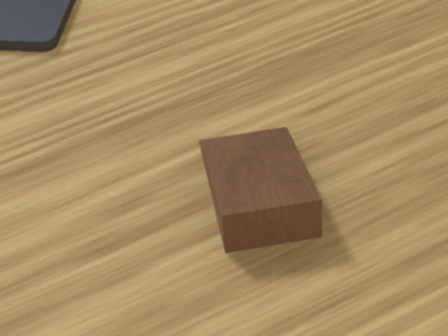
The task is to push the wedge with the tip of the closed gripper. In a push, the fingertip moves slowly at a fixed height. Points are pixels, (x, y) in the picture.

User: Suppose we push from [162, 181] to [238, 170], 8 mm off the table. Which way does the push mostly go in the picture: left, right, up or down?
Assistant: right

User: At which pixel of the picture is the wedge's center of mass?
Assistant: [261, 190]

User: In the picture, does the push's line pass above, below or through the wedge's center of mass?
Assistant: Above it

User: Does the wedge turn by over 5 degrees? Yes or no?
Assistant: Yes
